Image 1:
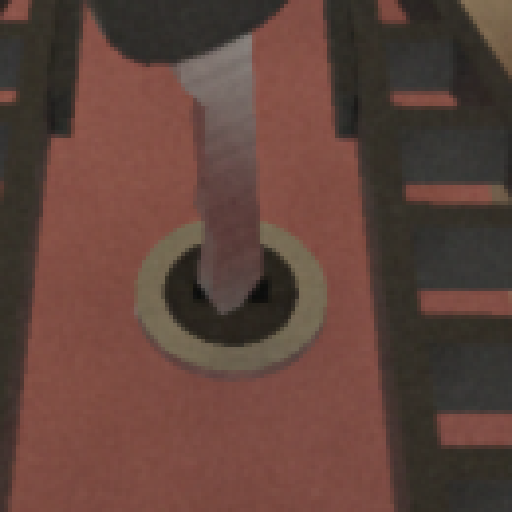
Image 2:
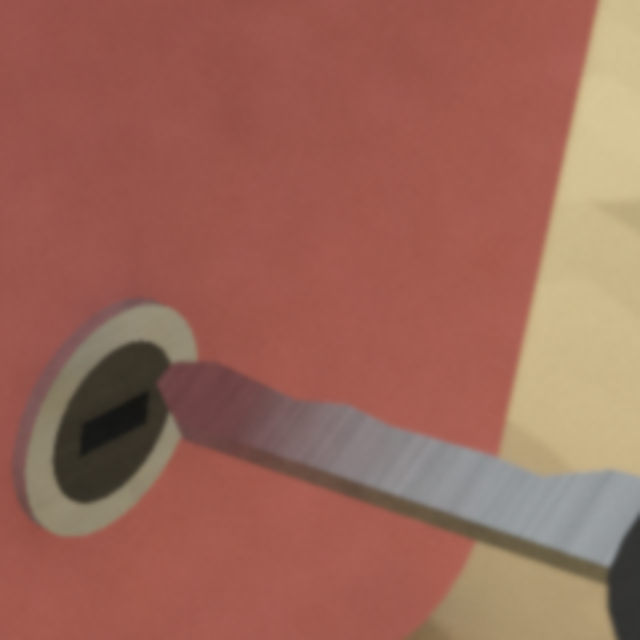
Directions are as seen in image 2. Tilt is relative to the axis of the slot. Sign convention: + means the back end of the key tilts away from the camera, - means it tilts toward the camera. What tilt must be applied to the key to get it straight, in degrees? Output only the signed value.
+2

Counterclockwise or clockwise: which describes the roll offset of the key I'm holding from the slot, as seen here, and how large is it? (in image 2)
Counterclockwise, 28°.

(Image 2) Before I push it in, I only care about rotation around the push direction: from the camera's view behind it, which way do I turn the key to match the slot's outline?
Clockwise

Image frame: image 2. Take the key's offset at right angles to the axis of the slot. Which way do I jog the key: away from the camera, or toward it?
away

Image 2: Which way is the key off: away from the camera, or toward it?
toward

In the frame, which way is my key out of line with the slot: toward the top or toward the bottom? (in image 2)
top

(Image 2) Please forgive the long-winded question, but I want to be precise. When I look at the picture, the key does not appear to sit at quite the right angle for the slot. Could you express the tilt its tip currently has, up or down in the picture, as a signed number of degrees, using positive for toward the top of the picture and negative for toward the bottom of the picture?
-7°

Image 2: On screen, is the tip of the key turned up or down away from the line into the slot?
down

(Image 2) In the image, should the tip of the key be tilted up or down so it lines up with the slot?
up
